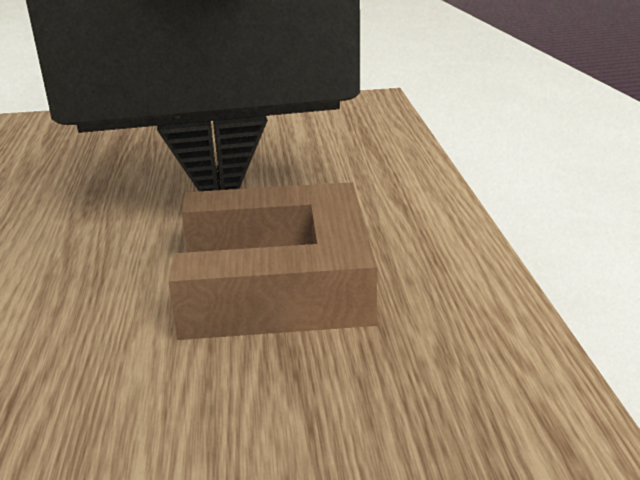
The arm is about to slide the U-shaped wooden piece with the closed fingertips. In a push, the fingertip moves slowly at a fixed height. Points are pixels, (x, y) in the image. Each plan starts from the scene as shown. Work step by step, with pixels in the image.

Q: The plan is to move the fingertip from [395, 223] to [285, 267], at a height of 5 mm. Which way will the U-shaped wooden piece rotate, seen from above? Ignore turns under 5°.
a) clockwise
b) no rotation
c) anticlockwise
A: Center of mass: [285, 252]
Looking along the push, its line passes 3 mm right of the center of mass.
The fingertip meets that side 32° from head-on, so it slides along it, and the force ends up right of the center of mass.
That turns it counterclockwise.
Answer: c

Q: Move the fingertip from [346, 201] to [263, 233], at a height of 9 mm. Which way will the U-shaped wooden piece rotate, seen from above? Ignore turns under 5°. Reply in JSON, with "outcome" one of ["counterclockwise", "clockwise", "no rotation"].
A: Center of mass: [285, 252]
Looking along the push, its line passes 32 mm right of the center of mass.
Pushing on the right turns it counterclockwise.
Answer: {"outcome": "counterclockwise"}

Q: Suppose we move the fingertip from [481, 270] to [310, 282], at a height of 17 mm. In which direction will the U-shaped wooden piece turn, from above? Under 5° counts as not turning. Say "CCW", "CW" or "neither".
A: Center of mass: [285, 252]
Looking along the push, its line passes 32 mm left of the center of mass.
Pushing on the left turns it clockwise.
Answer: CW

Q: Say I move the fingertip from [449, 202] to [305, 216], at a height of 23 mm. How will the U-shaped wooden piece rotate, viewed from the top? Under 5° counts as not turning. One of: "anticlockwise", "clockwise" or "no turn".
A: Center of mass: [285, 252]
Looking along the push, its line passes 20 mm right of the center of mass.
Pushing on the right turns it counterclockwise.
Answer: anticlockwise

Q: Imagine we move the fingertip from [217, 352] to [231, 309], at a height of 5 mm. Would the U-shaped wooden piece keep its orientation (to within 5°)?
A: Center of mass: [285, 252]
Looking along the push, its line passes 21 mm left of the center of mass.
Pushing on the left turns it clockwise.
Answer: No
